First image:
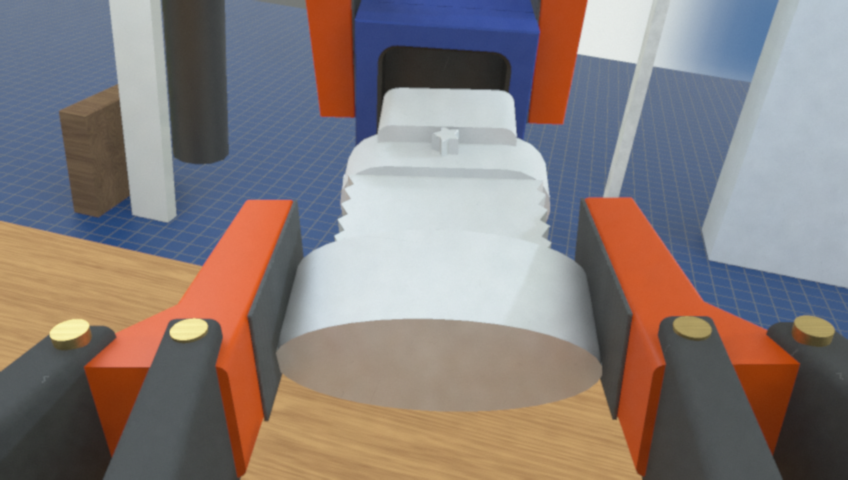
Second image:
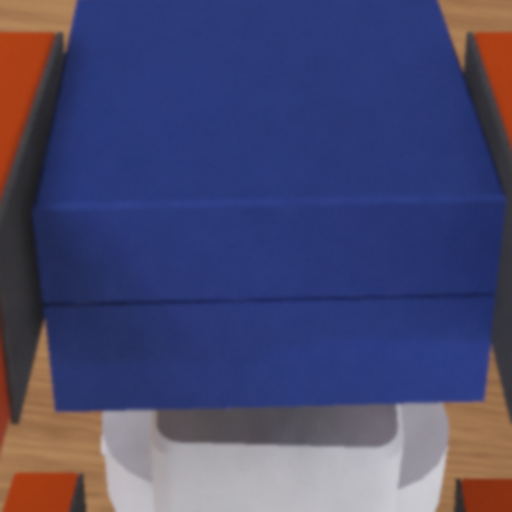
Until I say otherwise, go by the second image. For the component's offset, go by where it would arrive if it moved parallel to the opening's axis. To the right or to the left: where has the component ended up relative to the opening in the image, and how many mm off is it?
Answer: To the right, 2 mm
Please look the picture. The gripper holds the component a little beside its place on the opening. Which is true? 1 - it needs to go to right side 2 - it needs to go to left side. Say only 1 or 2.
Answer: 2
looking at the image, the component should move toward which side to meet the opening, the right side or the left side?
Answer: the left side
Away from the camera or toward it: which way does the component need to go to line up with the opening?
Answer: toward
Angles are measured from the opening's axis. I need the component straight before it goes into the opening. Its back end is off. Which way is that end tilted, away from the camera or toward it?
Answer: Away from the camera.
